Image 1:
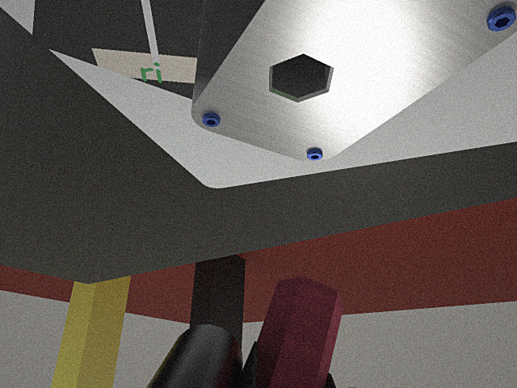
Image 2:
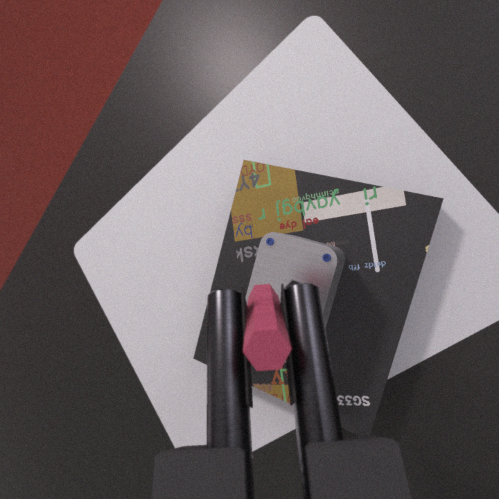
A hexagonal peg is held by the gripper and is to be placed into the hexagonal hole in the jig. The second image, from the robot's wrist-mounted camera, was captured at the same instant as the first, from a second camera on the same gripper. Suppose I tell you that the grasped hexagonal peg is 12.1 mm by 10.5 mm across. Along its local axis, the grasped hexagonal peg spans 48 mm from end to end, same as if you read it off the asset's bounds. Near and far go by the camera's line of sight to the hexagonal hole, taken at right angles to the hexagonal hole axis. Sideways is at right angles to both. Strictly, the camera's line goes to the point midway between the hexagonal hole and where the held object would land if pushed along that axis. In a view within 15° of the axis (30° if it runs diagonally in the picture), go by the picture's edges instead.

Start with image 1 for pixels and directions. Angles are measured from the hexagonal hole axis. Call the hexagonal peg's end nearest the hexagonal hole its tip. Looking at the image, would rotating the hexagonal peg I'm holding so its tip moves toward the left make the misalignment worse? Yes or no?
No
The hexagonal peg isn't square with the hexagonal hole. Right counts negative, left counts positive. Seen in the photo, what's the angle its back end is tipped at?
16°
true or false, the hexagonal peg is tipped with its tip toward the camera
false
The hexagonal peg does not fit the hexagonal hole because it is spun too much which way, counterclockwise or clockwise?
counterclockwise
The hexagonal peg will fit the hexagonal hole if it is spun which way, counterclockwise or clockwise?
clockwise
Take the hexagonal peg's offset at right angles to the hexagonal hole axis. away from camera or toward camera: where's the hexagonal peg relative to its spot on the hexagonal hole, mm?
away from camera, 4 mm
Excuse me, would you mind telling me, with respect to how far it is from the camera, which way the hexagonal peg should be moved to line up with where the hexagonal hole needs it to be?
Nearer the camera
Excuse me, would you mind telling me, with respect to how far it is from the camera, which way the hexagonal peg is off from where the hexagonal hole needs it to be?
Too far from the camera
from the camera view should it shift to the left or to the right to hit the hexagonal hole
to the left
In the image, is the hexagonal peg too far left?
No
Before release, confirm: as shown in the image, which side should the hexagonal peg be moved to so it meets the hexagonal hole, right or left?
Left
